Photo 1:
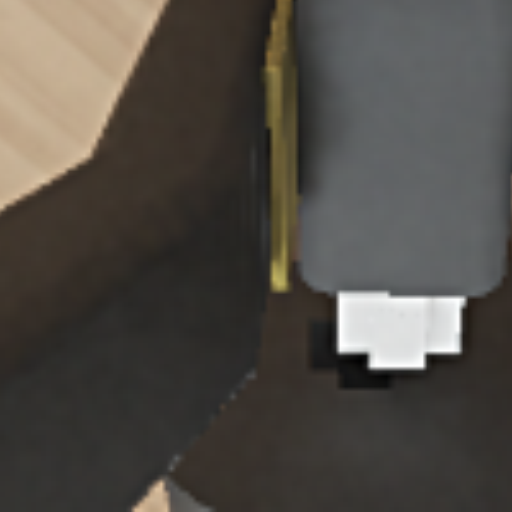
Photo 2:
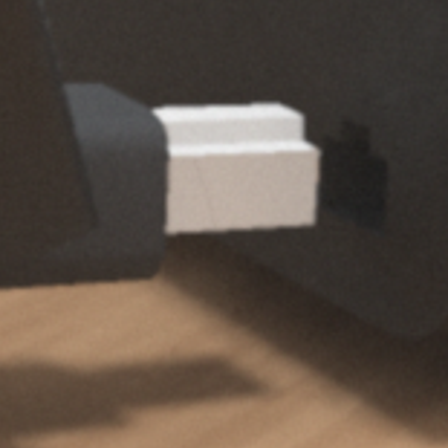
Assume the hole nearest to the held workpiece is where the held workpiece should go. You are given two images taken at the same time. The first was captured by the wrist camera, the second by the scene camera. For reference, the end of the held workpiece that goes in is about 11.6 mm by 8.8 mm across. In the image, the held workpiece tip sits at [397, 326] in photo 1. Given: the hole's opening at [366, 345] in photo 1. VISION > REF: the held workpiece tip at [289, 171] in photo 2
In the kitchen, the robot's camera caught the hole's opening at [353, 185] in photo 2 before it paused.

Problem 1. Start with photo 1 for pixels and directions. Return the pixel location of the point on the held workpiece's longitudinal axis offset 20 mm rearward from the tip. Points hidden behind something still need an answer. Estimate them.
[403, 207]
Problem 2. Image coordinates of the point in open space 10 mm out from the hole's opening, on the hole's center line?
[364, 289]
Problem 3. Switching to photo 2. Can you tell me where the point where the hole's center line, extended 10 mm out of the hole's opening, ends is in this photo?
[250, 193]
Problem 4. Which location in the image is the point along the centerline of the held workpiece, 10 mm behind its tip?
[184, 176]
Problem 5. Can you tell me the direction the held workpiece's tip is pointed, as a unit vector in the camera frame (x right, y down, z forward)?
[0.89, -0.04, 0.46]
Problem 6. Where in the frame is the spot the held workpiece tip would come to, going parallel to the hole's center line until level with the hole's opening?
[337, 168]
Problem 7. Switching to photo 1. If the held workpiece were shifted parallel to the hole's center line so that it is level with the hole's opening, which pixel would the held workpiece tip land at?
[397, 352]
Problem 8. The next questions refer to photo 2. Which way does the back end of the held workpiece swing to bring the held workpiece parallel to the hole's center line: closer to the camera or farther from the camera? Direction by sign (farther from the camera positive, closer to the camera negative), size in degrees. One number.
-2
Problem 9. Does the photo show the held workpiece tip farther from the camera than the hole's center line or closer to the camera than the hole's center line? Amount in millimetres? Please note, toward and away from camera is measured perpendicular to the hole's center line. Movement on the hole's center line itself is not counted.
3 mm farther
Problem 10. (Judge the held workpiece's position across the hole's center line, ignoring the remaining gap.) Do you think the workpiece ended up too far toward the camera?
No
